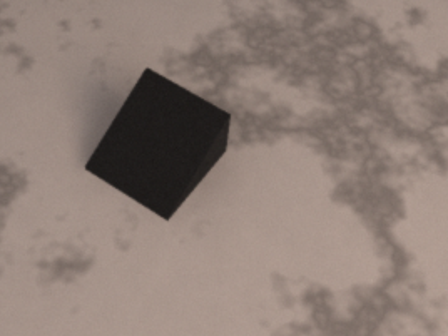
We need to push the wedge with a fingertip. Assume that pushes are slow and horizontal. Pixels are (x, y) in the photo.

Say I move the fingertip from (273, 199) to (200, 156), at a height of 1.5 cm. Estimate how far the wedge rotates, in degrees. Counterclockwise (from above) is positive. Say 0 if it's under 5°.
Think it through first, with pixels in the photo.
In the photo, it goes mostly left.
The center of mass is at (165, 138).
The push's line passes through the center of mass.
Pushing left, through the center of mass, slides it with almost no turn.
Answer: 0
